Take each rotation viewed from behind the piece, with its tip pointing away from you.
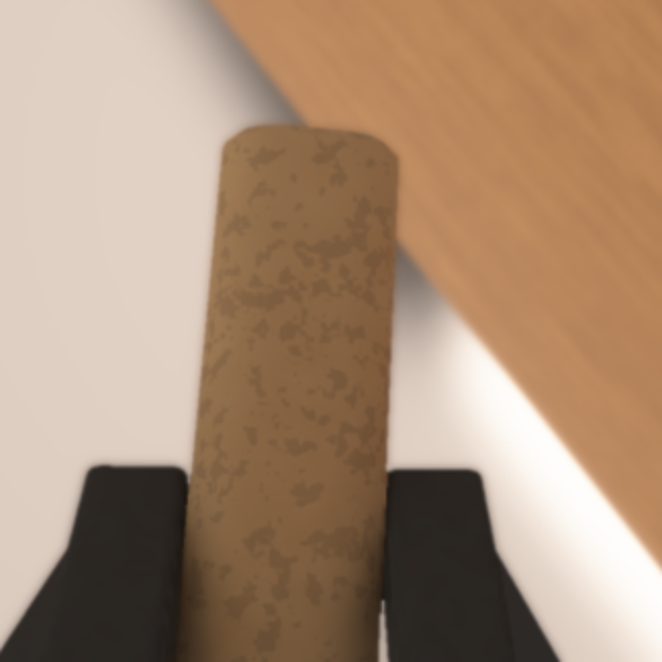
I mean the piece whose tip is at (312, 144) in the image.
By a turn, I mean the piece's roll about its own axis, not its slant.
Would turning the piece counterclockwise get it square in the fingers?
Yes
